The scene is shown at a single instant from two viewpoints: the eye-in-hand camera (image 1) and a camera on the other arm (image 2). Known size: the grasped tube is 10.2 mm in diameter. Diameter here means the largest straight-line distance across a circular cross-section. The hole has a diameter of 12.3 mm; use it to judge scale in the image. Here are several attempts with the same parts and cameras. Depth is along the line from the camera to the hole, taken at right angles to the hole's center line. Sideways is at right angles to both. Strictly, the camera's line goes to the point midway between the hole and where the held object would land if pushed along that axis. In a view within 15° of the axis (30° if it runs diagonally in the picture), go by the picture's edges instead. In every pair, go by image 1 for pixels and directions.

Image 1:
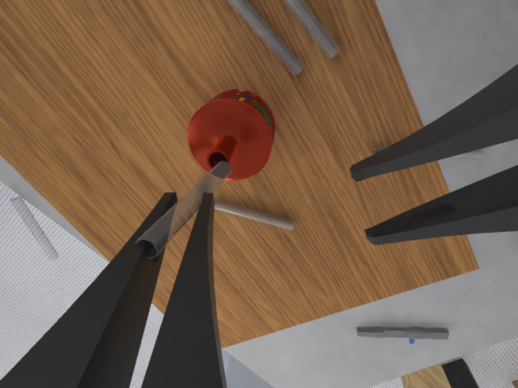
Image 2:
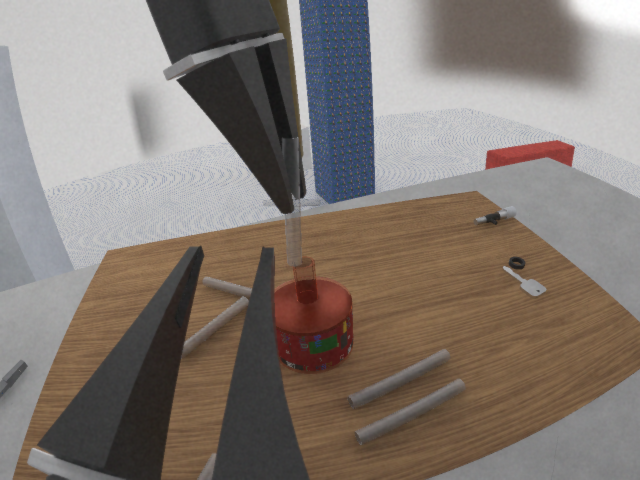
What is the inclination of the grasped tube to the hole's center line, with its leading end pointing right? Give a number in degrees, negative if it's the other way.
8

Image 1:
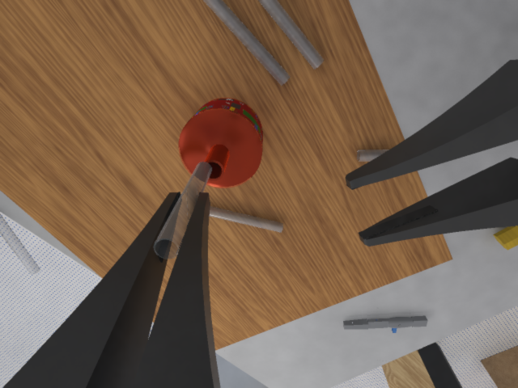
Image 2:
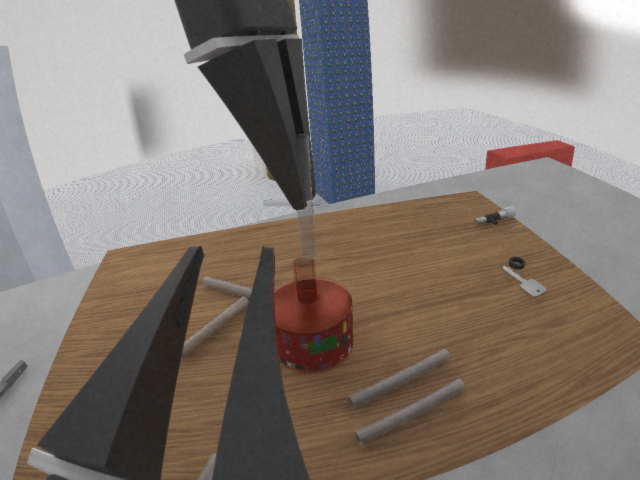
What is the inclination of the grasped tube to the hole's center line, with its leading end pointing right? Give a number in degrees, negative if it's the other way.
0

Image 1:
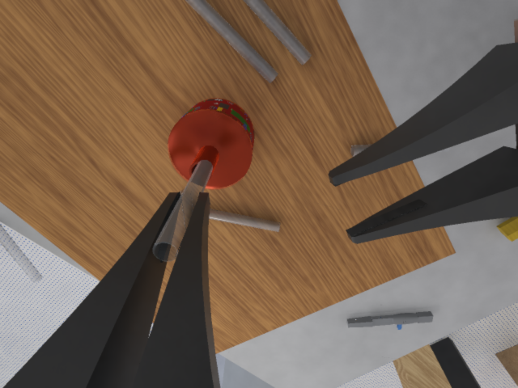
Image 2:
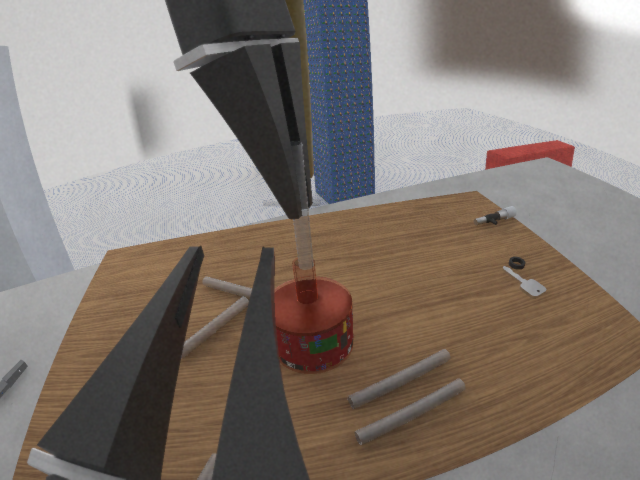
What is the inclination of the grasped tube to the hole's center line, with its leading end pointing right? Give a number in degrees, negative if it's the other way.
0

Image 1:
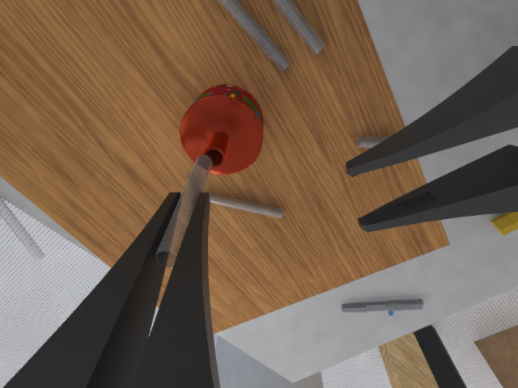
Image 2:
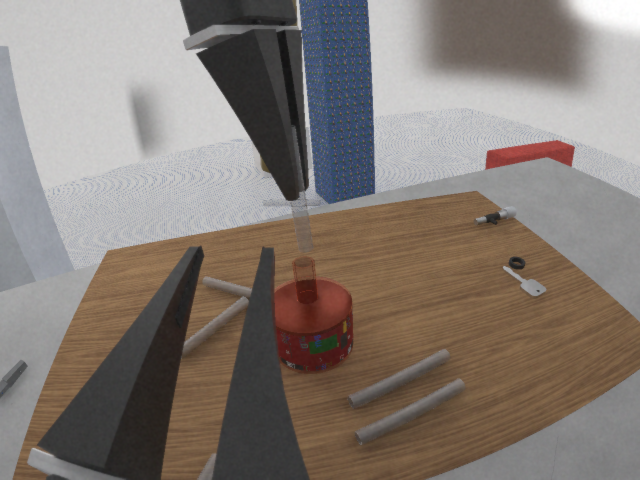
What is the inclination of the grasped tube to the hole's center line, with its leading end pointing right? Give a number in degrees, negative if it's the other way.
-1
